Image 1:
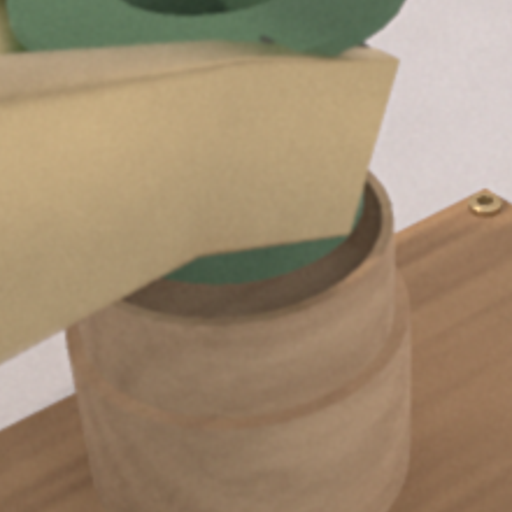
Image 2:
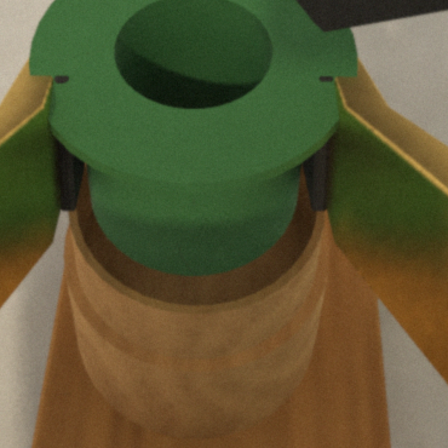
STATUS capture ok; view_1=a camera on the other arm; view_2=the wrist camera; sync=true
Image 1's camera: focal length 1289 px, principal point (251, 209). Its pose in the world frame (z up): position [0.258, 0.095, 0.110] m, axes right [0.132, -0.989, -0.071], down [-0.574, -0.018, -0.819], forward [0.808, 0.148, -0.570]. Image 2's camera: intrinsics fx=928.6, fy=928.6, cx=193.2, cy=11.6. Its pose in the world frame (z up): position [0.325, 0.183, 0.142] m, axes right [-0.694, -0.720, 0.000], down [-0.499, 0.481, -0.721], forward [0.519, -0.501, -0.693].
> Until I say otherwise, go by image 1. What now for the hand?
It's lined up and straight, so push it straight in.
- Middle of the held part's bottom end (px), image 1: (230, 202)
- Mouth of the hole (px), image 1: (227, 219)
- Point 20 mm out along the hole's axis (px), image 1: (214, 80)
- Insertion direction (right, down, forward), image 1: [0.07, 0.82, 0.57]
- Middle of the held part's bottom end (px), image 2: (194, 183)
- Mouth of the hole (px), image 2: (196, 195)
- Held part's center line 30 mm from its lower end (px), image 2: (193, 54)
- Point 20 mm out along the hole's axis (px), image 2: (197, 115)
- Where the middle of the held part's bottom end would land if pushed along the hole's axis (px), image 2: (194, 190)
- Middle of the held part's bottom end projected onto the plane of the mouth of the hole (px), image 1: (231, 214)
